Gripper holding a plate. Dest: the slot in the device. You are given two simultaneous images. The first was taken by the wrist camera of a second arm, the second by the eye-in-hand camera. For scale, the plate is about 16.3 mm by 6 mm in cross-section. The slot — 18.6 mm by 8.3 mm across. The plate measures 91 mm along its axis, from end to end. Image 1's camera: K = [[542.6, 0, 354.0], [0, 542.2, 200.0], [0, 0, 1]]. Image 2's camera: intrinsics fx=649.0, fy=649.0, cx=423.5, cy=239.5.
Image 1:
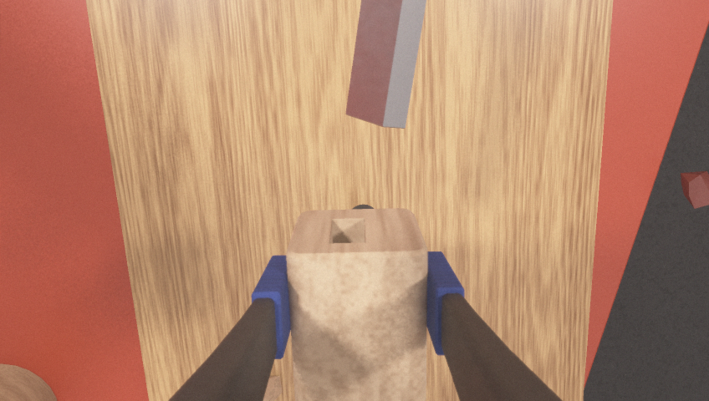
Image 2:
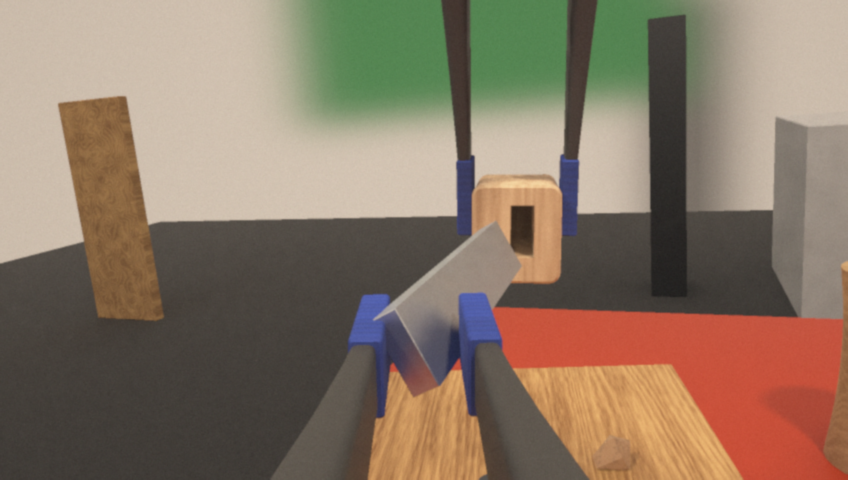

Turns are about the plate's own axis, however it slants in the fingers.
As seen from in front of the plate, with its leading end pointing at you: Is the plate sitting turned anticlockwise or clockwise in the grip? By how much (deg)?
30.2 degrees clockwise
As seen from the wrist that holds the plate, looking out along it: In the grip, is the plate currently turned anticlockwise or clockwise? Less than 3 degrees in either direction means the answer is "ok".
anticlockwise
